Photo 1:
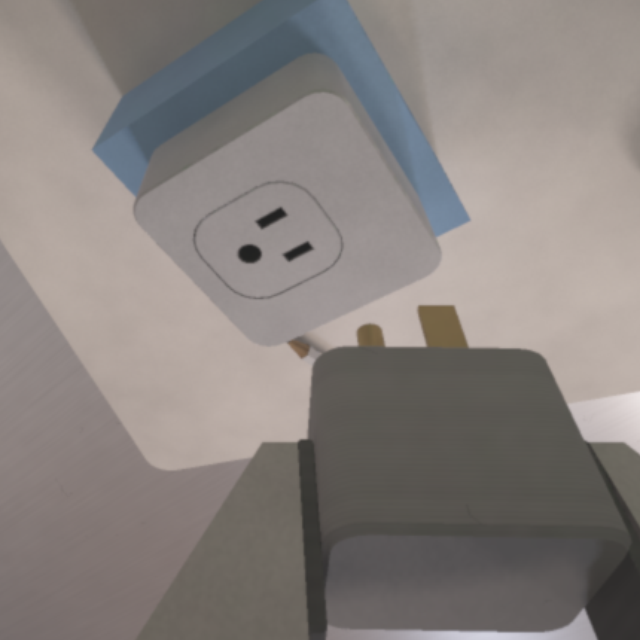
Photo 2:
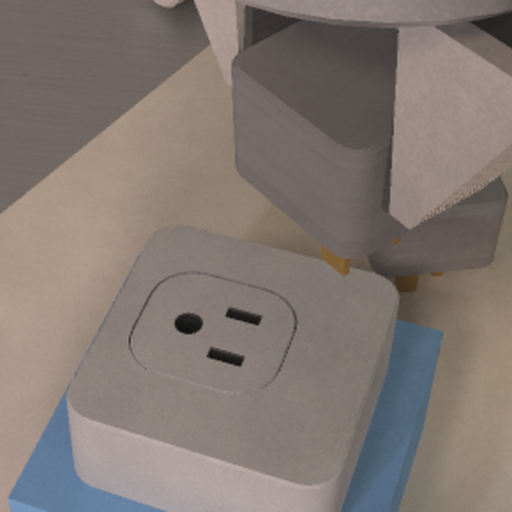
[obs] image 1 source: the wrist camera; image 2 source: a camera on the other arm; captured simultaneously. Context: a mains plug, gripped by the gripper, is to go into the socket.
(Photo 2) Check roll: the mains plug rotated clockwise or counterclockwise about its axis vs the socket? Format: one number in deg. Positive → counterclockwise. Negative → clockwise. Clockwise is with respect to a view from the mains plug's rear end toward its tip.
-34
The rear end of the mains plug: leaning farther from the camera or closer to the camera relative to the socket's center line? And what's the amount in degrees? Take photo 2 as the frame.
closer, 1 degree
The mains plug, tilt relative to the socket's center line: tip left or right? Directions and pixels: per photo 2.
right
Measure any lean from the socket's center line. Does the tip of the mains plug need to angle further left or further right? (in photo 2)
Further left
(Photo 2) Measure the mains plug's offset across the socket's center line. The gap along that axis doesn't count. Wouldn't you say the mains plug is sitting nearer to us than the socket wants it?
Yes
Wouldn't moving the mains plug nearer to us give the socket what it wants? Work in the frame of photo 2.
No
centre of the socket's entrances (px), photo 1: [268, 244]
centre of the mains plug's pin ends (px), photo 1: [401, 330]
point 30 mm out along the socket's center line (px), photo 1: [268, 329]
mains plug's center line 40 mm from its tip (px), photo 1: [458, 578]
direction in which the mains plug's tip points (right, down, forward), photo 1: [0.02, -0.57, 0.82]
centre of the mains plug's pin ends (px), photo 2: [342, 236]
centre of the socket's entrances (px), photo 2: [213, 330]
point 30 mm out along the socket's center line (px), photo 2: [214, 237]
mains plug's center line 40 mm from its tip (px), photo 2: [349, 76]
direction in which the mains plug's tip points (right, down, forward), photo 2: [0.13, 0.69, 0.71]
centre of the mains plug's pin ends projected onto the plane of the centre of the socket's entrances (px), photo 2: [327, 373]
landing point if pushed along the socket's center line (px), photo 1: [366, 203]
